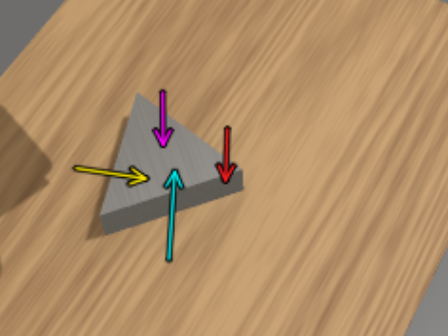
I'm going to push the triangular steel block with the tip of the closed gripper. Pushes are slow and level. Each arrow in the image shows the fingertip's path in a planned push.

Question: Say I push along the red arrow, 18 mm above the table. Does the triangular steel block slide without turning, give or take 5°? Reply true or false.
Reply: false
